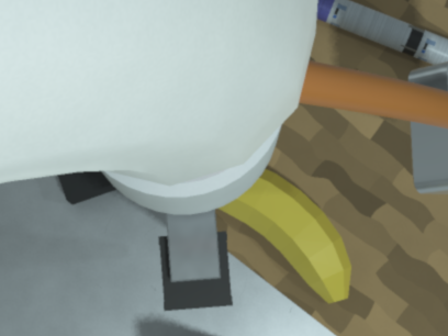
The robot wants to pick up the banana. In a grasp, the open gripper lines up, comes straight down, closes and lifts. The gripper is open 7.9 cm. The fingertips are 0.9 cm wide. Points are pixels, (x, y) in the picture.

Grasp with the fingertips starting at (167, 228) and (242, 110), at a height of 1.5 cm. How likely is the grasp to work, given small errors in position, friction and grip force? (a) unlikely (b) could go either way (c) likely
b
